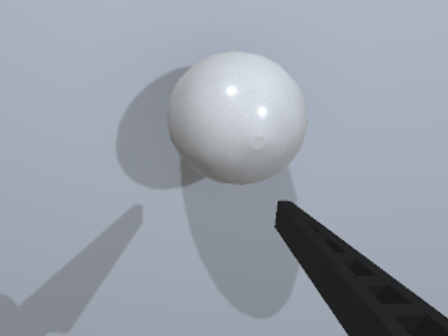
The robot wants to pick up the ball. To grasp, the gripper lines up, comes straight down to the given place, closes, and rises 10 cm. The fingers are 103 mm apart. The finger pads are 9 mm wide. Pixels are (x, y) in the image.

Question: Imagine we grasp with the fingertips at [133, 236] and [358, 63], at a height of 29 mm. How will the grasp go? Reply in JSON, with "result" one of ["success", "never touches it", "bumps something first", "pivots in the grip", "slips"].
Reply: {"result": "success"}
